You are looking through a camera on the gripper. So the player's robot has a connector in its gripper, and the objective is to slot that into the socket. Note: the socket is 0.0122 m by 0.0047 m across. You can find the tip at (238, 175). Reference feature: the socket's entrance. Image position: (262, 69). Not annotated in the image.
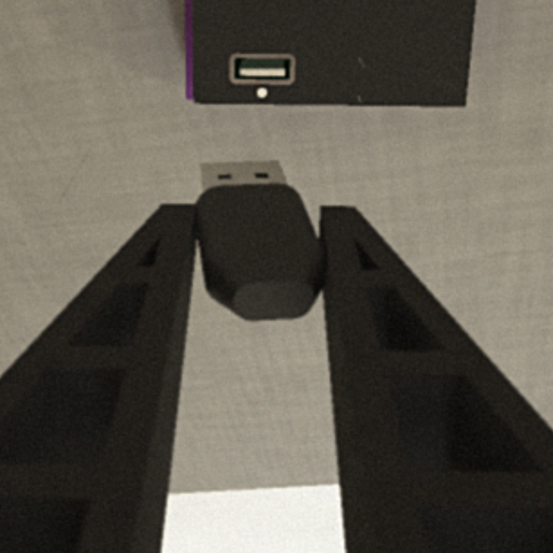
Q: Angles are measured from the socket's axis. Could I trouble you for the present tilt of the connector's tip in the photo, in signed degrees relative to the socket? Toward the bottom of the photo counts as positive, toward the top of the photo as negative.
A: -5°
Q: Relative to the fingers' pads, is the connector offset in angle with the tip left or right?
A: left
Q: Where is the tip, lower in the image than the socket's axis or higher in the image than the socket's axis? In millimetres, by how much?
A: lower, 1.7 mm
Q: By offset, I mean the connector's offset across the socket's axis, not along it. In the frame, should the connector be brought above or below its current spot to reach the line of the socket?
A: Above
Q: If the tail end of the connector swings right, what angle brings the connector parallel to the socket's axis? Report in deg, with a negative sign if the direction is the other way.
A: -8
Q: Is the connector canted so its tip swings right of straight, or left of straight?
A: Left
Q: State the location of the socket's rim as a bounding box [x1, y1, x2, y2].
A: [234, 57, 290, 80]
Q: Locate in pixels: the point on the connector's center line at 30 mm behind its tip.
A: (266, 274)
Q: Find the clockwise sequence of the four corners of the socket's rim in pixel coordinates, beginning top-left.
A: (234, 57), (290, 58), (290, 80), (234, 79)
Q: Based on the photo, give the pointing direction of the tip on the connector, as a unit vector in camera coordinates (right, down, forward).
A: [-0.12, -0.44, 0.89]
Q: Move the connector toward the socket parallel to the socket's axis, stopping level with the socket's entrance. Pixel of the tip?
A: (246, 76)
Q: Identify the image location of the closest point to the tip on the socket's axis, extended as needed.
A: (262, 164)
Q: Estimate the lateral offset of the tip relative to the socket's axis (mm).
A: 3.9 mm
